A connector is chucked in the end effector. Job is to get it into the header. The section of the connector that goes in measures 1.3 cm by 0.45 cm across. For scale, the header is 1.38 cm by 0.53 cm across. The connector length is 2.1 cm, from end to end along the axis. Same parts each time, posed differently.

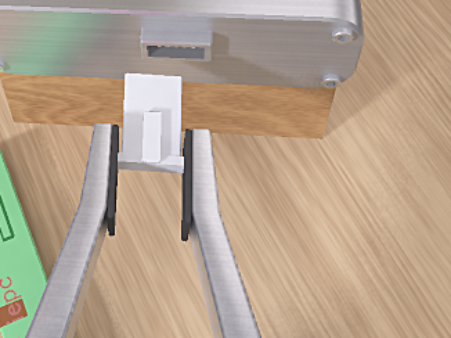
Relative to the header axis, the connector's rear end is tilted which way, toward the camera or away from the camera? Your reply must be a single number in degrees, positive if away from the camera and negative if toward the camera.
4.0
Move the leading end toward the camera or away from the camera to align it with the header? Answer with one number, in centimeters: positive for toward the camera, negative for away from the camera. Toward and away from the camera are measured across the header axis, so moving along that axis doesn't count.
0.07
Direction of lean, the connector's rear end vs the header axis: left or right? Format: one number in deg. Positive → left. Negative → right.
-1.0
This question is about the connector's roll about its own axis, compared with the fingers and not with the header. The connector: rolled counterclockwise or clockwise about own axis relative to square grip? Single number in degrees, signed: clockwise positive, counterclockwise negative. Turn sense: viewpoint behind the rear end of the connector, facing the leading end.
1.0
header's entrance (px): x=176, y=52
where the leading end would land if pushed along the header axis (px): x=154, y=52

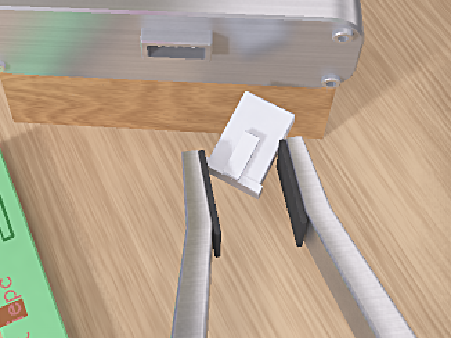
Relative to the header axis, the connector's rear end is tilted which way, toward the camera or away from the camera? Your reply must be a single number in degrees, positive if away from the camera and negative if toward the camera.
5.9
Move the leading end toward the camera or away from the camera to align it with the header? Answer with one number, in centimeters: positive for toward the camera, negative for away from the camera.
1.69
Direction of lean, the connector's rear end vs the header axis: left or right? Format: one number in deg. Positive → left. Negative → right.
26.8
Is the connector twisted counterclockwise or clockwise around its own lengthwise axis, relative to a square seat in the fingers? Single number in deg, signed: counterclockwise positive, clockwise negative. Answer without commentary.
3.3
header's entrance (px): x=176, y=52
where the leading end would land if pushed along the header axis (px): x=269, y=90

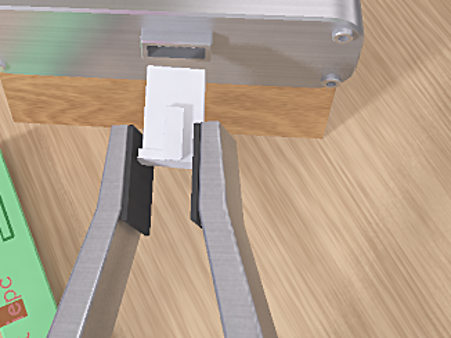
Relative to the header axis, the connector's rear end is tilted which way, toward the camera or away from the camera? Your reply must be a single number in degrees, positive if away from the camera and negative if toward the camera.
8.0
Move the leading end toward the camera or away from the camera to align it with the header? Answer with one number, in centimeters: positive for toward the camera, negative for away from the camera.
-0.55
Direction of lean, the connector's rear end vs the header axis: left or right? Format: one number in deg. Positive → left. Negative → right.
0.8
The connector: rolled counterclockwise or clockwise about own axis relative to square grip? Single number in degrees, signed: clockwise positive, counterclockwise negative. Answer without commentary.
20.7
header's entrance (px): x=176, y=52
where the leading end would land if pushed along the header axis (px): x=177, y=40

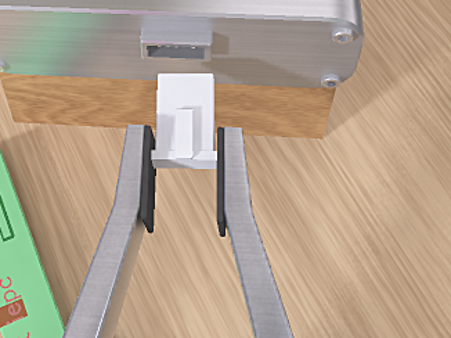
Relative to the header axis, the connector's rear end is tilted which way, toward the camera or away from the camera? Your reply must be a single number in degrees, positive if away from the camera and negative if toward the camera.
1.6
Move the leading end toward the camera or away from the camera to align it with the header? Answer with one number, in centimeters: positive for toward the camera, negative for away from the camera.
0.34
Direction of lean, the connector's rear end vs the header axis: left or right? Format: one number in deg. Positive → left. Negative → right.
-0.8
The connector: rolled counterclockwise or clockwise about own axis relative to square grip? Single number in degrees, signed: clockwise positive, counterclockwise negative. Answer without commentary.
0.0
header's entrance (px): x=176, y=52
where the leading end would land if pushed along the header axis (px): x=186, y=60

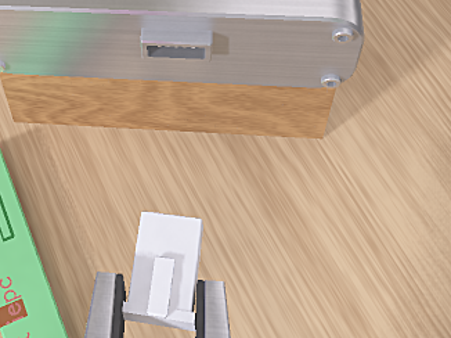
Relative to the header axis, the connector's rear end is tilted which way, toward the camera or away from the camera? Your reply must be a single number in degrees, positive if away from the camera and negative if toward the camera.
-1.2
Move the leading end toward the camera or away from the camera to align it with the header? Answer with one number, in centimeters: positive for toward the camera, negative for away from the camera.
0.41
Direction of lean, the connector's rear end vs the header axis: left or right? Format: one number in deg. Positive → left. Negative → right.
5.6
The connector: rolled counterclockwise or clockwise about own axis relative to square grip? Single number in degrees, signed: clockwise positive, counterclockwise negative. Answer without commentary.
-4.3
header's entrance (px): x=176, y=52
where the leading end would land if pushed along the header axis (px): x=177, y=61

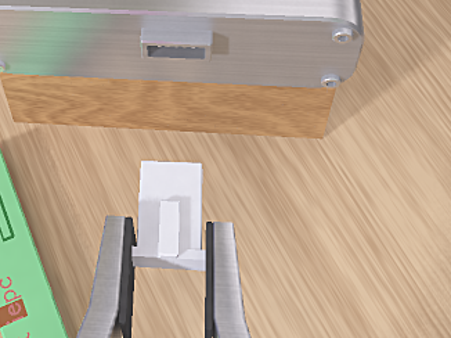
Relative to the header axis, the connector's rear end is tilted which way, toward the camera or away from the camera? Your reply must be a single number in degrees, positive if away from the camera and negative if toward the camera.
-5.0
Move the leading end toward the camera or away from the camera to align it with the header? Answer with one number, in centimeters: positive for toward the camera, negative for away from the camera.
-0.16
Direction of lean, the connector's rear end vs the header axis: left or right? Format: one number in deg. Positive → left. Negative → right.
-0.3
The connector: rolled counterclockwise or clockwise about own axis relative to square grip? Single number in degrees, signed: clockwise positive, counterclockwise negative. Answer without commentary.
0.0
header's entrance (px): x=176, y=52
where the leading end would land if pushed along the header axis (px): x=175, y=48

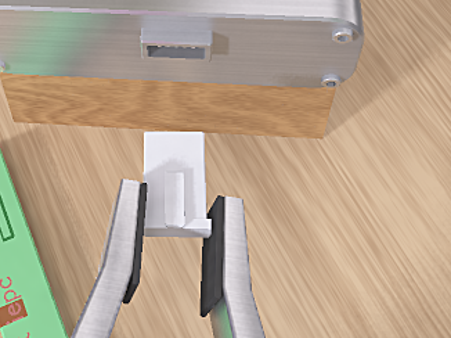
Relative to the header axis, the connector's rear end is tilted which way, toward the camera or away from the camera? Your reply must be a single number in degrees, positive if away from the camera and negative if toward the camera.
0.2
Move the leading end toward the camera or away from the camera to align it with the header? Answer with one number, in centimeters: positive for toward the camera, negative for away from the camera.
-0.24
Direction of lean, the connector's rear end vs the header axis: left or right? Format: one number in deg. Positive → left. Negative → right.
-2.5
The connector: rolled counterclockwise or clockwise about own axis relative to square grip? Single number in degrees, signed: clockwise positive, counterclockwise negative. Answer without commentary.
-12.2
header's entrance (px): x=176, y=52
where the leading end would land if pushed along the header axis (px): x=177, y=47

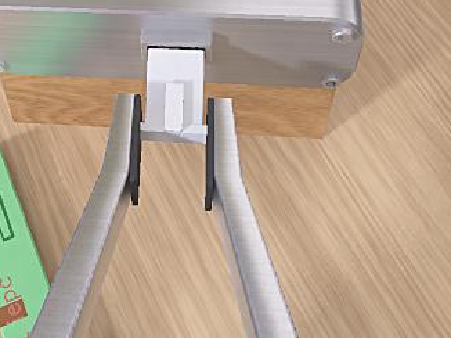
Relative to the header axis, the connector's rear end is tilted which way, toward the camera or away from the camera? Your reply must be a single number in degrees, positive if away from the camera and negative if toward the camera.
0.0
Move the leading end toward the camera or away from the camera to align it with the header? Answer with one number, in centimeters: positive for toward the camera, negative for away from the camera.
0.00
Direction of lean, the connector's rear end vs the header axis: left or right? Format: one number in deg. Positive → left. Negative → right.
0.0
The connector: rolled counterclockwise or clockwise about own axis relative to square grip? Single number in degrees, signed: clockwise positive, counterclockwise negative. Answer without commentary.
0.0
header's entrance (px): x=176, y=52
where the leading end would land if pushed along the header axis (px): x=176, y=52
